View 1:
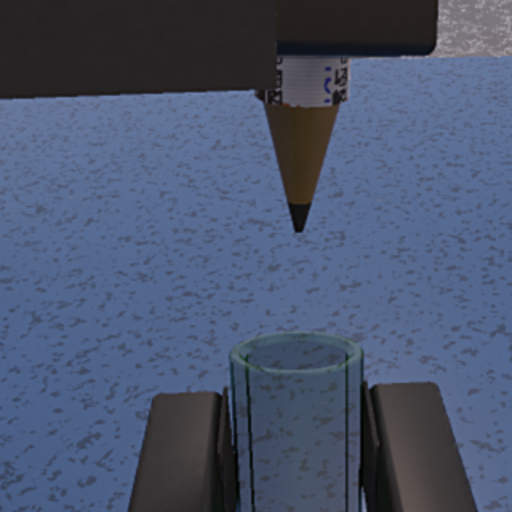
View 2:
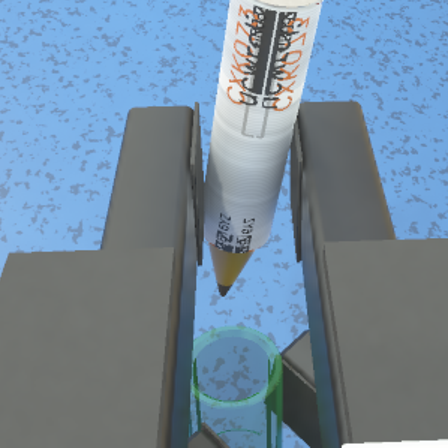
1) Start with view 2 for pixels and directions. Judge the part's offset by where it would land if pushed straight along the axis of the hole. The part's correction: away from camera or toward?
Toward the camera.

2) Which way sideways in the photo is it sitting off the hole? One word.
left

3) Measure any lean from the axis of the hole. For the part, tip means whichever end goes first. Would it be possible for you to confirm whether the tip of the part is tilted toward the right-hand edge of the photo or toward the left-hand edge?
It is tilted toward the left-hand edge.

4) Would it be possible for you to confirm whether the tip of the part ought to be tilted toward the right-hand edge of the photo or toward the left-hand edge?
It ought to be tilted toward the right-hand edge.

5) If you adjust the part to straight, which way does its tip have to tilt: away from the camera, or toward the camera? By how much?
Toward the camera, 7 degrees
